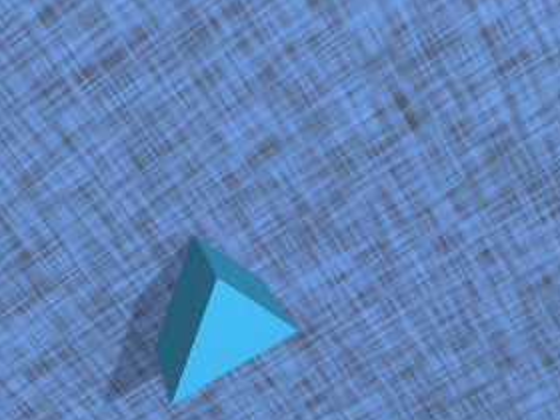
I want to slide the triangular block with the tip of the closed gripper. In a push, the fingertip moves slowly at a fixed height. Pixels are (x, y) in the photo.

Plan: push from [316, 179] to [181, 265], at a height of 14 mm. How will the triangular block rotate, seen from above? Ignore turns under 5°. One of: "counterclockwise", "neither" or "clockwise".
counterclockwise
